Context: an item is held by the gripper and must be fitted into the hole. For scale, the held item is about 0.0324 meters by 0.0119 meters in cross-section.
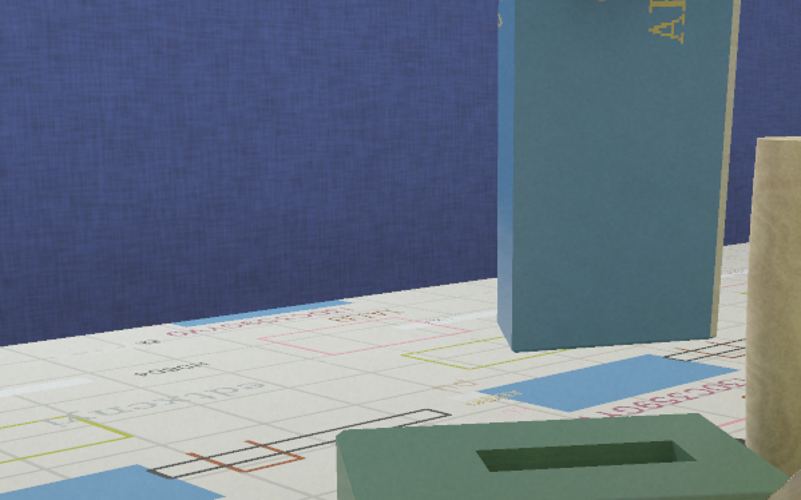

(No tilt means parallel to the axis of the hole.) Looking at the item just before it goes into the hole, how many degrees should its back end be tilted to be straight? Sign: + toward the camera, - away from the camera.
-11.9°
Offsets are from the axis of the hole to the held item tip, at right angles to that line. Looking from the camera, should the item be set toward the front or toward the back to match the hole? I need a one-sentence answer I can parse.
It should be set toward the back.
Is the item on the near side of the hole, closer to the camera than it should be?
Yes
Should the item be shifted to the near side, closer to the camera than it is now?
No
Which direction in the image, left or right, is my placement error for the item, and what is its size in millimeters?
Right, 3.1 mm
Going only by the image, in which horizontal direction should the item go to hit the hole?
Leftward
